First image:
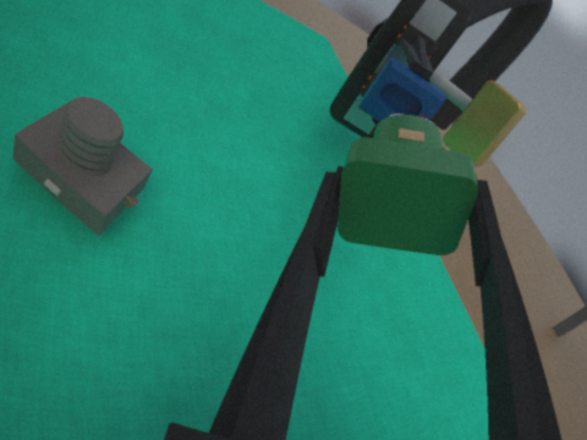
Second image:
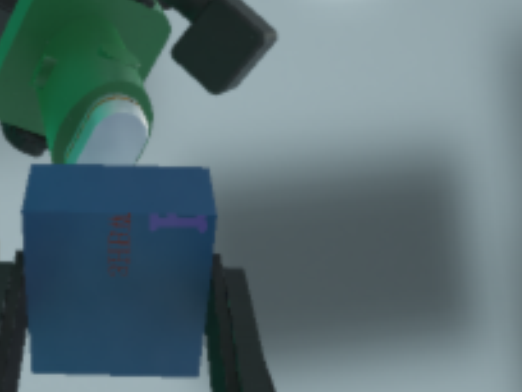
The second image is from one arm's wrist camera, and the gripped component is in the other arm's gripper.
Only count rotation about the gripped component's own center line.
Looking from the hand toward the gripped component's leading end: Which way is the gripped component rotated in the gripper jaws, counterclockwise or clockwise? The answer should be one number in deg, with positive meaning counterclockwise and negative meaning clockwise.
-6.9
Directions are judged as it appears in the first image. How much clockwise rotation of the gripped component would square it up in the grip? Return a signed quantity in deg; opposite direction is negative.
-6.9
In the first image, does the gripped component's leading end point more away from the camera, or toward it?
away
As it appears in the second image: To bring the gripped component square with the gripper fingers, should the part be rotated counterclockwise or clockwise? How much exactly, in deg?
clockwise, 6.9 degrees
